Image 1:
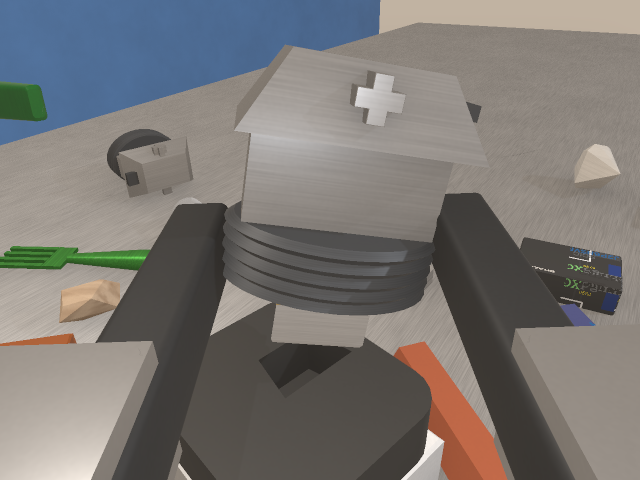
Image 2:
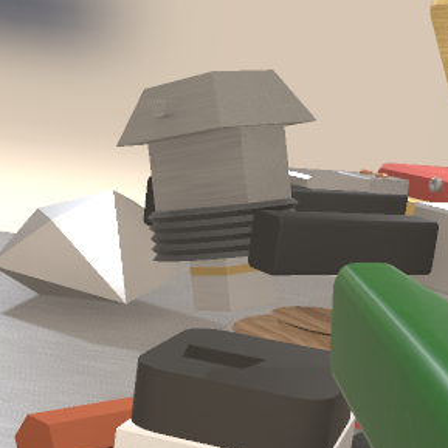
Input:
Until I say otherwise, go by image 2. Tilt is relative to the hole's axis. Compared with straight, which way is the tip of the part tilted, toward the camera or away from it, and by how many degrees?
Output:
Toward the camera, 4°
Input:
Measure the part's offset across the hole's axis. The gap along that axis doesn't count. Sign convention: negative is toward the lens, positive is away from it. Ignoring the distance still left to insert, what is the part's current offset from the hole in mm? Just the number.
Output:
5.1
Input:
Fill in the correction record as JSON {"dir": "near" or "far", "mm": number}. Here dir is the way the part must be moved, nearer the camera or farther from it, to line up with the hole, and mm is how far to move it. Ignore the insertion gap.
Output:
{"dir": "near", "mm": 5.1}
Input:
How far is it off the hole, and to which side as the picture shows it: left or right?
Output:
1.2 mm to the right
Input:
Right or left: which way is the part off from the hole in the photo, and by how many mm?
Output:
Right, 1.2 mm
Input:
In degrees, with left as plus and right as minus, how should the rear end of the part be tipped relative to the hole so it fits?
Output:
-14°
